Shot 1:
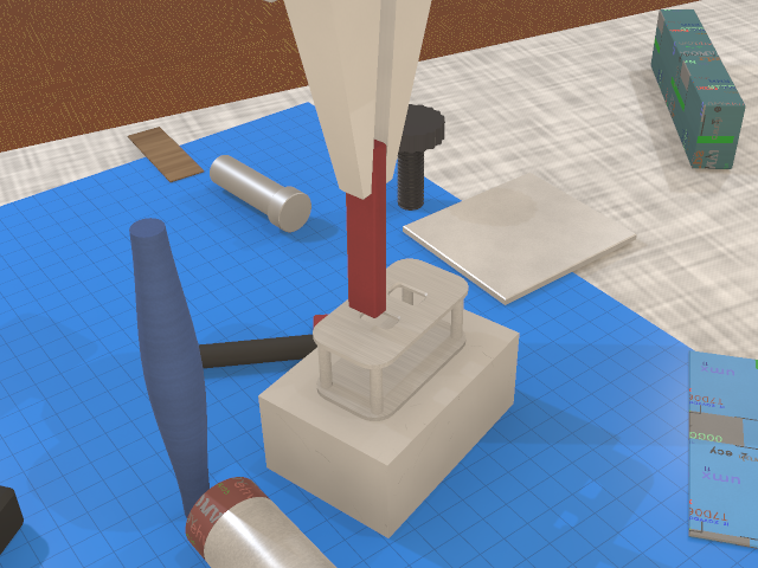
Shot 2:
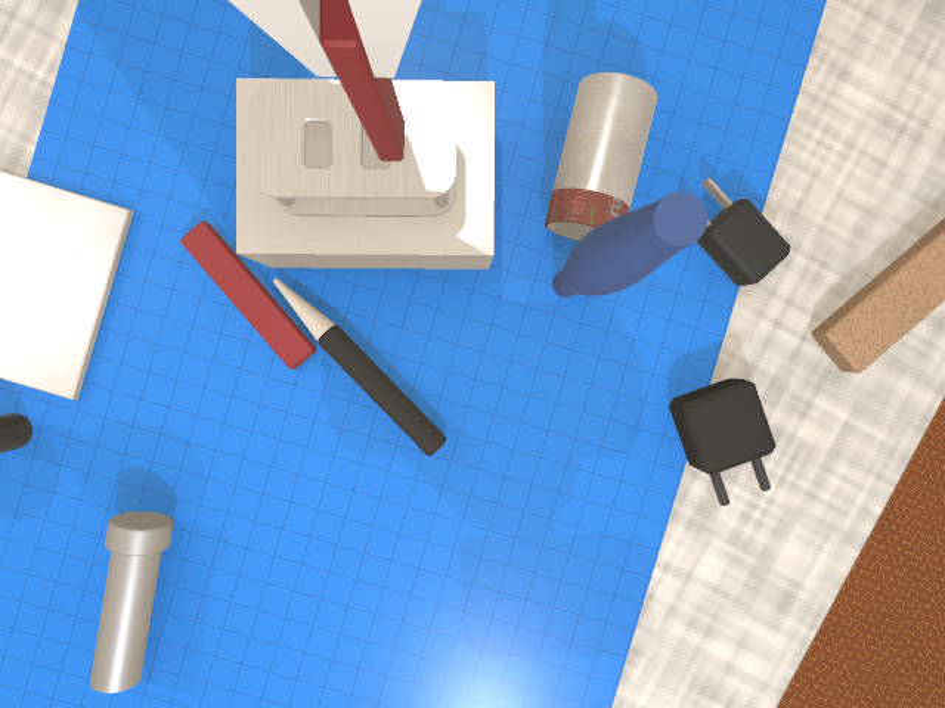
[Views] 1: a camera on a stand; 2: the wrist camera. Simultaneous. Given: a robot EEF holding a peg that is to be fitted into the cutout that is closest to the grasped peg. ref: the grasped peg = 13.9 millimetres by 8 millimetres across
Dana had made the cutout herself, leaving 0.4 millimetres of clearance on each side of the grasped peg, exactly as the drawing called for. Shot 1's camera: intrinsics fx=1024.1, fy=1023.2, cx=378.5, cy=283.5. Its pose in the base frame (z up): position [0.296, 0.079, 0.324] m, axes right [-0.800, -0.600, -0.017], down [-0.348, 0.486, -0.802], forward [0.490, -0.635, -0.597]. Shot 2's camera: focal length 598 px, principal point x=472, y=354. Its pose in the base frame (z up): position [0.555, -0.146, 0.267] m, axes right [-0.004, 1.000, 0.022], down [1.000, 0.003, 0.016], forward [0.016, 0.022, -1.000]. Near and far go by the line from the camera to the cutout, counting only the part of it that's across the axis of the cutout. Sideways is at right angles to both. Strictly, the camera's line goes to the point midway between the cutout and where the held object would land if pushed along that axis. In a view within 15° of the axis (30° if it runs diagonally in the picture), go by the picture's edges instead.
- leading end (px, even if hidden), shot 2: x=391, y=139
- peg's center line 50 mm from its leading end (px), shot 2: x=361, y=65
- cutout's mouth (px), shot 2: x=375, y=143
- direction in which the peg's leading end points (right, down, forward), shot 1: [0.00, 0.81, 0.58]
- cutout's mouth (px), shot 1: x=379, y=316

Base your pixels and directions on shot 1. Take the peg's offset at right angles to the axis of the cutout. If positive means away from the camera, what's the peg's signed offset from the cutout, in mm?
-4.3 mm

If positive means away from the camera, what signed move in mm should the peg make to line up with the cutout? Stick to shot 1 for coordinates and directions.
+4.3 mm
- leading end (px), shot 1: x=367, y=309
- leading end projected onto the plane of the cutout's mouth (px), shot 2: x=394, y=147
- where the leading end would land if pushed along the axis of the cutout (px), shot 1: x=367, y=323
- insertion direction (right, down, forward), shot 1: [0.02, 0.80, 0.60]
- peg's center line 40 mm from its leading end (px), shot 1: x=366, y=222
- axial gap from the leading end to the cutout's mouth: 7.4 mm
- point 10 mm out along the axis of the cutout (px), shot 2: x=370, y=133

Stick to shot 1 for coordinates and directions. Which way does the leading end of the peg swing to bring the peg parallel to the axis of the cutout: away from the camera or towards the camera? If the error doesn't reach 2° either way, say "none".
none

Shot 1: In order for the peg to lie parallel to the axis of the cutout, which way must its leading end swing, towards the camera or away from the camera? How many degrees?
away, 1°
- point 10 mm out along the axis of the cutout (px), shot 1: x=379, y=296

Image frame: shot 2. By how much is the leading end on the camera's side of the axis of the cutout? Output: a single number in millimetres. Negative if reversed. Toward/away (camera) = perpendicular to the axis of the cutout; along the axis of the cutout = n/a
+3.2

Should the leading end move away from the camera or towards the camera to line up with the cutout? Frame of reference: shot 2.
away
